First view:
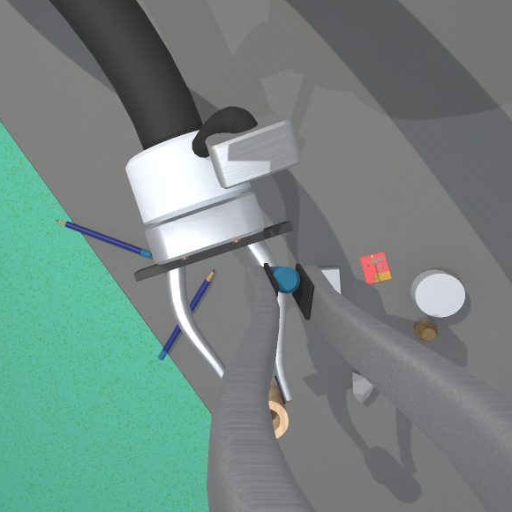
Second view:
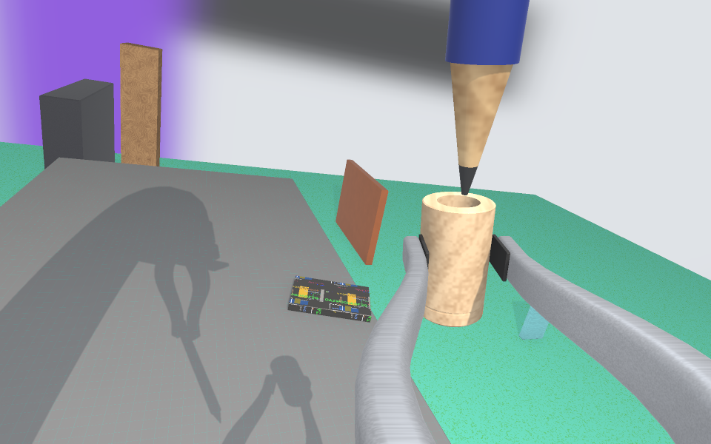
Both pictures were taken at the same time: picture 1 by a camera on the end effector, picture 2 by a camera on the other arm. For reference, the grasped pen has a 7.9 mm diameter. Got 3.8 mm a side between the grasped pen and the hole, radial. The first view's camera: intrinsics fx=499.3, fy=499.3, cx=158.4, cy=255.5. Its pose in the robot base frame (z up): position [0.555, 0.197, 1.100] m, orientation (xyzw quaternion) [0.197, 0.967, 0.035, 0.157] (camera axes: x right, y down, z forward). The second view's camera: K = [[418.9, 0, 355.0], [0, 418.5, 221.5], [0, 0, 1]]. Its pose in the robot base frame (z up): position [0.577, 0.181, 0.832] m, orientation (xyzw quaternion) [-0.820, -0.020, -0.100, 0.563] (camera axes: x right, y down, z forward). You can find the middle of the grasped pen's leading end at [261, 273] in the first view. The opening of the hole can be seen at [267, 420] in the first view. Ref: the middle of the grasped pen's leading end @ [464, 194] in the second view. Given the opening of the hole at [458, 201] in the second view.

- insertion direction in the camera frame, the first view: [0.12, -0.09, 0.99]
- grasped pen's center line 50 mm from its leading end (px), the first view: [267, 275]
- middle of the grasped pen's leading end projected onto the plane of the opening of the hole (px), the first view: [257, 267]
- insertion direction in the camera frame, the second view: [0.00, 0.94, 0.34]
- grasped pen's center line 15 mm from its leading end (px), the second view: [480, 70]
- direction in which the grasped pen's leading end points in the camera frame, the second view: [0.00, 0.90, 0.44]
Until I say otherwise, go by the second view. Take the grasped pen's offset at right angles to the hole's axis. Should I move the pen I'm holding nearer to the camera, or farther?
I should move it farther.
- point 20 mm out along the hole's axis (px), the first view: [271, 434]
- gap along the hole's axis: 30 mm
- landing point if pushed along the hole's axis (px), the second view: [446, 384]
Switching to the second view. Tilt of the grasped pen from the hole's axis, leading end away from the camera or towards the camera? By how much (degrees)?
away, 6.3°
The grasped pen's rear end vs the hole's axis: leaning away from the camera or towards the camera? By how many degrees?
towards, 6.3°
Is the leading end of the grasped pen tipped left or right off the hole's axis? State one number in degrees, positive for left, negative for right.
+1.6
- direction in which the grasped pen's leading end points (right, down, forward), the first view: [0.15, 0.02, 0.99]
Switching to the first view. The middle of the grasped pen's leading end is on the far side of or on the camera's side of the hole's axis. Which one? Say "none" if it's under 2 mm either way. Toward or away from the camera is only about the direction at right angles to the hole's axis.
camera's side
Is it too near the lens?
Yes
